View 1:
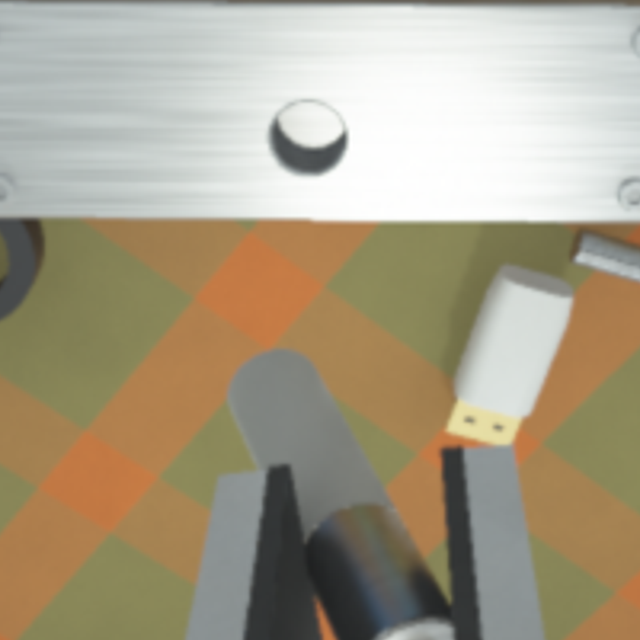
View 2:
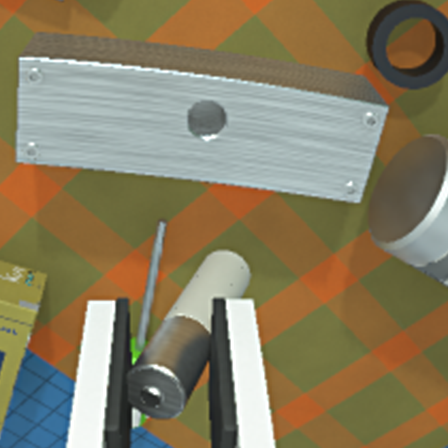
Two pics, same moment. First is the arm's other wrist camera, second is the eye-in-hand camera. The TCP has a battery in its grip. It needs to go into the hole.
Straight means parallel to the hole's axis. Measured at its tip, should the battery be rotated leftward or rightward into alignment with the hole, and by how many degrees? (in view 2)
Leftward, 18°

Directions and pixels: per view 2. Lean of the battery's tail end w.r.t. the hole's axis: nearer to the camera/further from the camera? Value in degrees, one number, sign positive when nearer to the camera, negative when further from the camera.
11

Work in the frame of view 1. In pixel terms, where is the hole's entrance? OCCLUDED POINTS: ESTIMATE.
(308, 139)

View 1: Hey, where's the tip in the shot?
(272, 387)

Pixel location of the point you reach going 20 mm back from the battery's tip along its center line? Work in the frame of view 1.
(327, 495)

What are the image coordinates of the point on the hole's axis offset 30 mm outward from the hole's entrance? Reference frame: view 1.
(298, 205)

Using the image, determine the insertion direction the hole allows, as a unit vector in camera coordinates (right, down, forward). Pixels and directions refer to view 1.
[0.00, -0.46, 0.89]

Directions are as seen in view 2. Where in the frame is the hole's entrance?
(207, 119)

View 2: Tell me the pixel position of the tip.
(226, 272)

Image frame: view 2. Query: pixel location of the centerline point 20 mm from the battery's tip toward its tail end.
(198, 319)

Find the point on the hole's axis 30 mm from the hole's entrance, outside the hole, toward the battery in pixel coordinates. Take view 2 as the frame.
(212, 160)

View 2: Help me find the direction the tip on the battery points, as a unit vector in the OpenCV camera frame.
[0.34, -0.49, 0.80]

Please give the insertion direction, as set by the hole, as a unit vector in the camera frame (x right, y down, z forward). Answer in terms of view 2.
[0.01, -0.63, 0.77]

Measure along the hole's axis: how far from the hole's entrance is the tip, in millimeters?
85 mm

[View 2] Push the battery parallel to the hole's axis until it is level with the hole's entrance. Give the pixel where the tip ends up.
(206, 118)

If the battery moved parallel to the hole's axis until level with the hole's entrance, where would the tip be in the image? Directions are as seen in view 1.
(309, 141)
